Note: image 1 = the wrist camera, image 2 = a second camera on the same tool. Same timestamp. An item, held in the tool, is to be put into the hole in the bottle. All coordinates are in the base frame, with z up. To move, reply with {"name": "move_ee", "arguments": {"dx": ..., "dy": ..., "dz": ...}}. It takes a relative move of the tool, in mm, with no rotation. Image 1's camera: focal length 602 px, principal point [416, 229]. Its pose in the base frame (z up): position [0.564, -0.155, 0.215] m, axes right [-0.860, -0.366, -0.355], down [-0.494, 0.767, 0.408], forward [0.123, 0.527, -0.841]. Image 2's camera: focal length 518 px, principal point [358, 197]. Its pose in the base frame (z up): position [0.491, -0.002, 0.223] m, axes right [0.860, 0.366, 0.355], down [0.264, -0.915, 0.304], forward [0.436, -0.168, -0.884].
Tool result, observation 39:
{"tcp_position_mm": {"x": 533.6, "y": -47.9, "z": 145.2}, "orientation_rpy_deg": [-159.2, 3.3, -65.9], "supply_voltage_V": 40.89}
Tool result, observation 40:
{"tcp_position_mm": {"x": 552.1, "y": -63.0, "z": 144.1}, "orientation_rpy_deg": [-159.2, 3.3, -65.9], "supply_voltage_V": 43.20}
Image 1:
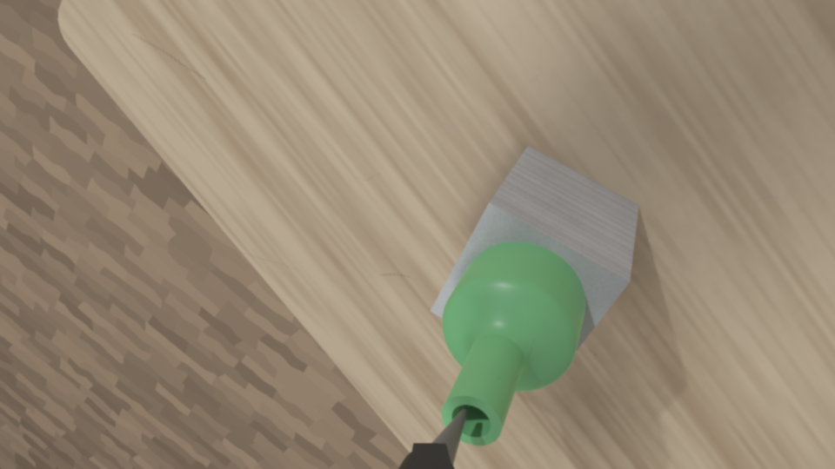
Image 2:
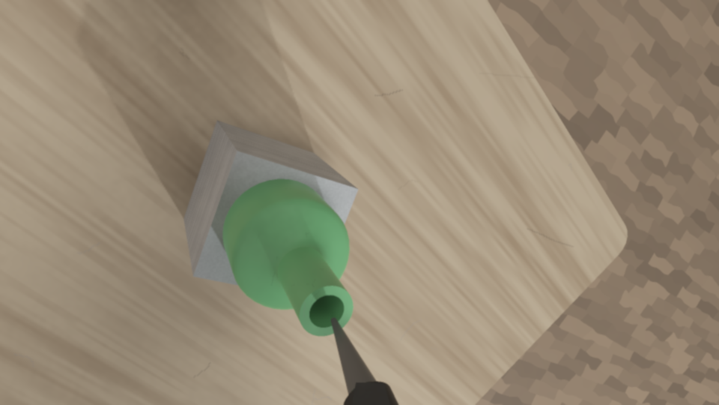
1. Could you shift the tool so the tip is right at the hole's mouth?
{"name": "move_ee", "arguments": {"dx": -2.5, "dy": 1.7, "dz": -0.3}}
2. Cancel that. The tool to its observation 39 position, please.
{"name": "move_ee", "arguments": {"dx": -18.5, "dy": 15.1, "dz": 1.1}}
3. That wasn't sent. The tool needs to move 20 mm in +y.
{"name": "move_ee", "arguments": {"dx": 0.0, "dy": 20.0, "dz": 0.0}}
